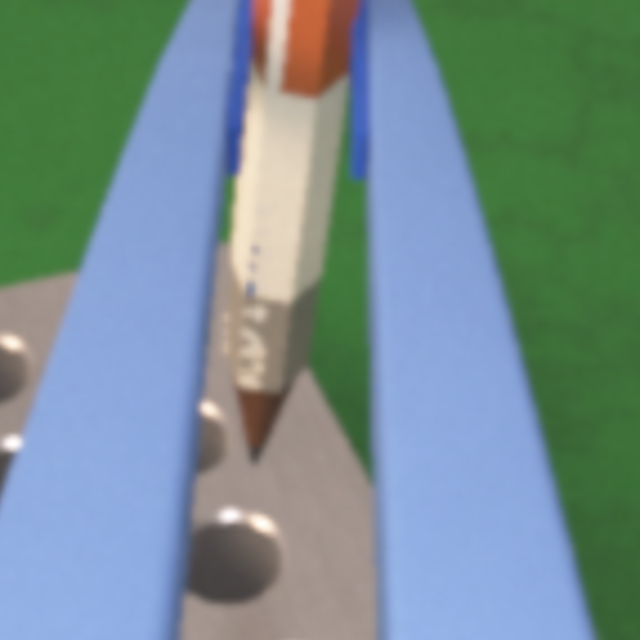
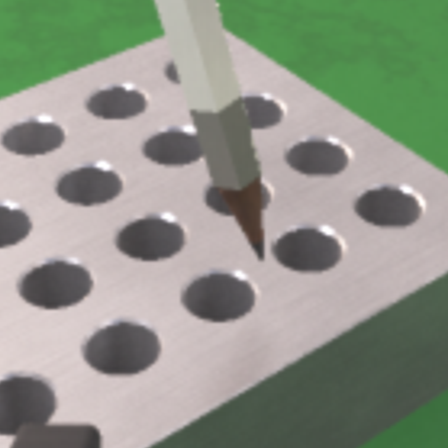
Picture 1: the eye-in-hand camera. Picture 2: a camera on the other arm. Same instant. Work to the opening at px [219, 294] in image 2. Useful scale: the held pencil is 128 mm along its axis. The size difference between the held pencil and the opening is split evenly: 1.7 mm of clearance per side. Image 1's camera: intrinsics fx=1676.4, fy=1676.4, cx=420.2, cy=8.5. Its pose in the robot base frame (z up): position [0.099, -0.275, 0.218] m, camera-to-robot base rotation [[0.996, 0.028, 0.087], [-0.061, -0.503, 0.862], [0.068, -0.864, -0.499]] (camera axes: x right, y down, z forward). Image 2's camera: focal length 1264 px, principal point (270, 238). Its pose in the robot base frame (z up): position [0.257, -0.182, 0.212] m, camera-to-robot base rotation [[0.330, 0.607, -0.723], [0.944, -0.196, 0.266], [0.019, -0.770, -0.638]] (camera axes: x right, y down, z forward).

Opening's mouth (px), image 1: (229, 557)
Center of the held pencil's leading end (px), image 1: (254, 461)
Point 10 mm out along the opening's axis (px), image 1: (230, 498)
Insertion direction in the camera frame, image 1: [-0.07, 0.86, 0.50]
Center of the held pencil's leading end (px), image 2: (261, 258)
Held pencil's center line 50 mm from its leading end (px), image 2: (196, 35)
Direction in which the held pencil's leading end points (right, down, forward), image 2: [0.19, 0.67, 0.72]
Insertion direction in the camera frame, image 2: [-0.02, 0.77, 0.64]
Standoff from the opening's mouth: 9 mm
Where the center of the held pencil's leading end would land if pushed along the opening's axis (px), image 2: (261, 296)
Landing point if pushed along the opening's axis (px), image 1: (252, 513)
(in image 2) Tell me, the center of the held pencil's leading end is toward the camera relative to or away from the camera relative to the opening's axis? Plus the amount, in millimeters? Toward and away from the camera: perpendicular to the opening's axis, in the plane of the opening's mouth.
0 mm
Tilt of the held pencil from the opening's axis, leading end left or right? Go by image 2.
Right
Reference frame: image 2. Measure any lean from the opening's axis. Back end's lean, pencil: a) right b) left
b
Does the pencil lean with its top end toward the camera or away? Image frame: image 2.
toward
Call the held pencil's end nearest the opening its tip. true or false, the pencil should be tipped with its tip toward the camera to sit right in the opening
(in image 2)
true
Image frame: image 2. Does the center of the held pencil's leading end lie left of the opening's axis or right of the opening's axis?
Right
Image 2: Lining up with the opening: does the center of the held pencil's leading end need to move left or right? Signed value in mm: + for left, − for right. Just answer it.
+7
